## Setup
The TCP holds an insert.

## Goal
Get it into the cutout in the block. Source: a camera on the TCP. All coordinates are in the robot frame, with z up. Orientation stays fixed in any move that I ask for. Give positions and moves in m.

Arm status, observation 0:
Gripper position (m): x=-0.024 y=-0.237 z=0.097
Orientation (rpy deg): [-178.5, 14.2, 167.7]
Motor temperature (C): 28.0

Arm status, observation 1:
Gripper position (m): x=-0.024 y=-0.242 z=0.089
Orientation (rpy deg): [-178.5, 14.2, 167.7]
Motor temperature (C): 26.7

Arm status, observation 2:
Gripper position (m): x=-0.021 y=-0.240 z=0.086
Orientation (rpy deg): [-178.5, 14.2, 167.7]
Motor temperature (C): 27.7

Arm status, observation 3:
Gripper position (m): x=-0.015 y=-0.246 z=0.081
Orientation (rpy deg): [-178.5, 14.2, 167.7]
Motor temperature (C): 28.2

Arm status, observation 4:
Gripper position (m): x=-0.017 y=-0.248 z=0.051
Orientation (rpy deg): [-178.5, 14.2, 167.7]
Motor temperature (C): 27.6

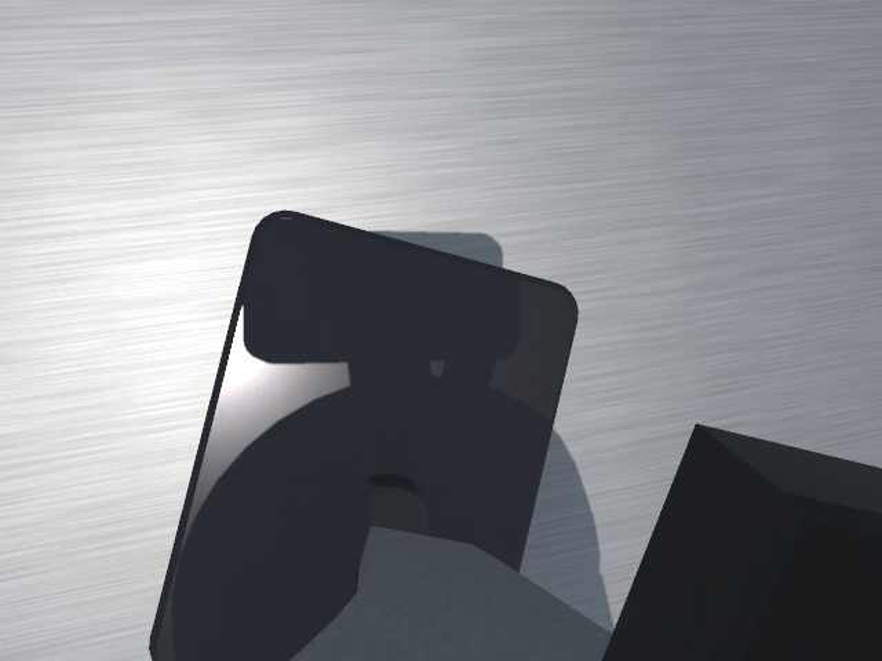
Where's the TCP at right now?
x=-0.017 y=-0.248 z=0.051

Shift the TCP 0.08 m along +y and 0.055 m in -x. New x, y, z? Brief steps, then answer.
Now at x=-0.017 y=-0.248 z=0.051
Move by x=-0.055 y=0.080 z=0.000
x: -0.017 - 0.055 = -0.072
y: -0.248 + 0.080 = -0.168
z: 0.051 + 0.000 = 0.051
Final answer: x=-0.072 y=-0.168 z=0.051
